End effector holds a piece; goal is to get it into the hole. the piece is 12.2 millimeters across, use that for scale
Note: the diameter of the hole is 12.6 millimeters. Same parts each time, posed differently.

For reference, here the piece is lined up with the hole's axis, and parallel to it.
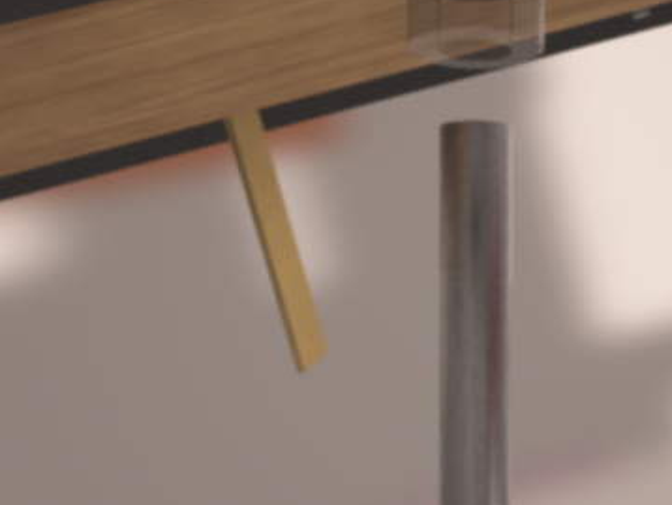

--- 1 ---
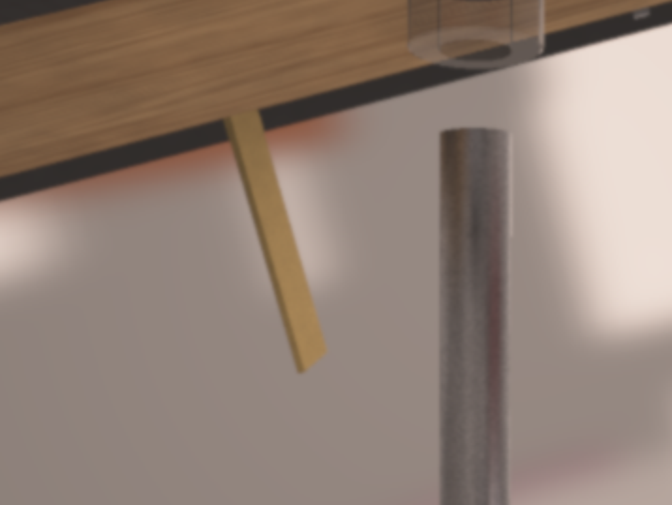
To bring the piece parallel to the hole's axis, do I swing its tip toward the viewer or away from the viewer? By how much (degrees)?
0.0 degrees
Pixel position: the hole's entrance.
(475, 51)

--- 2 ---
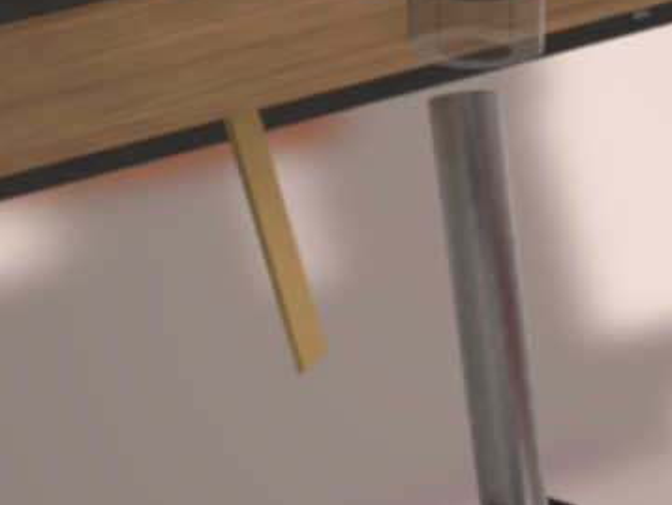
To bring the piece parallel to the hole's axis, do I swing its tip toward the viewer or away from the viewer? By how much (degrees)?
Away, 4.8 degrees
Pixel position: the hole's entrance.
(475, 51)

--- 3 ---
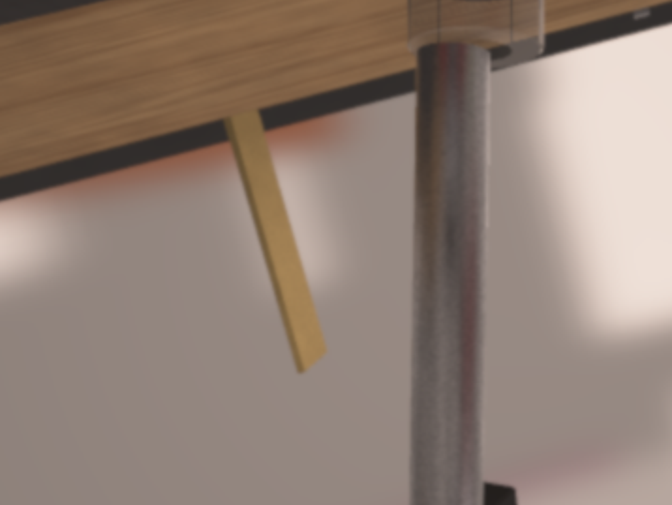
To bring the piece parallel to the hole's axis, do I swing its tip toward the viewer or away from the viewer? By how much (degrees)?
Toward, 1.1 degrees
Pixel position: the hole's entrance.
(475, 51)

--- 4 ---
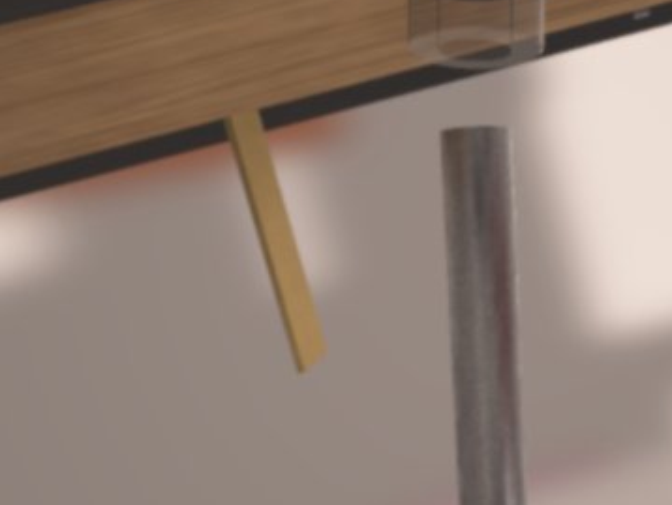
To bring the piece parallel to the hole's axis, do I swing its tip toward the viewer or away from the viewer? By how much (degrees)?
Away, 2.8 degrees
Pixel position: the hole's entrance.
(475, 51)

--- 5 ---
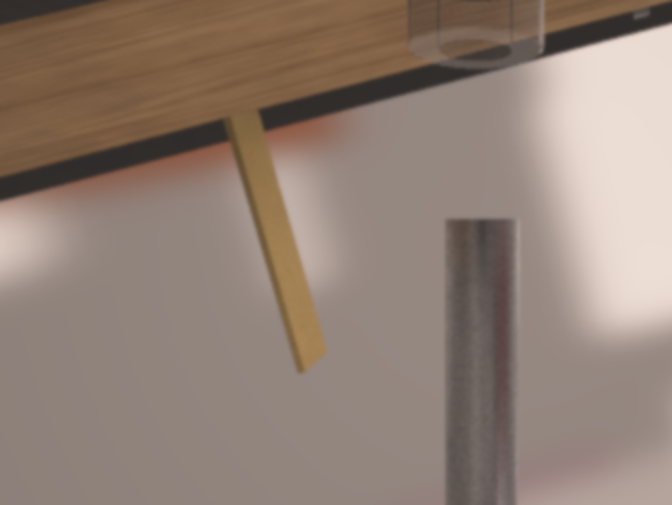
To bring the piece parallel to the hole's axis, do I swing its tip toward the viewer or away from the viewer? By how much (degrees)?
0.0 degrees
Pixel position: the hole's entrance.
(475, 51)

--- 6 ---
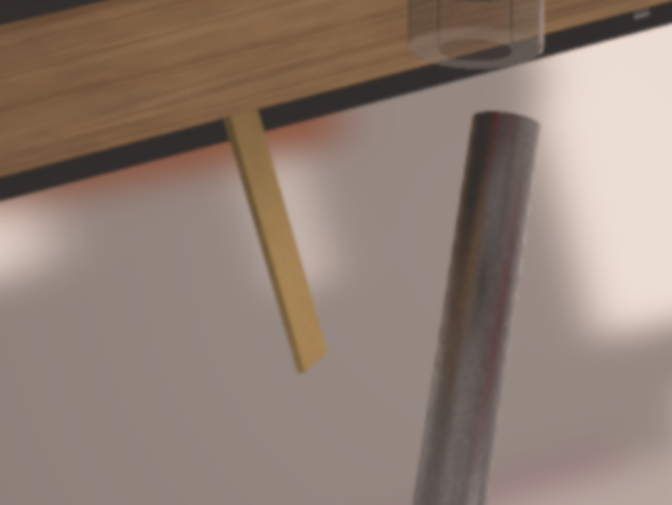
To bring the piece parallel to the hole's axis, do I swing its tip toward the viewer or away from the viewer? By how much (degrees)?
Toward, 5.6 degrees
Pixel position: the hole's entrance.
(475, 51)

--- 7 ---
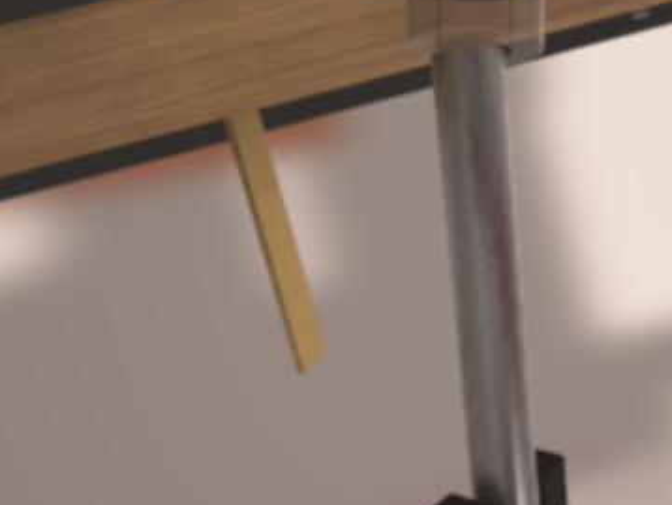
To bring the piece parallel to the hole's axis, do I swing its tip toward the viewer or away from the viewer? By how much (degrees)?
Away, 6.4 degrees
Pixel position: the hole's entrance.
(475, 51)
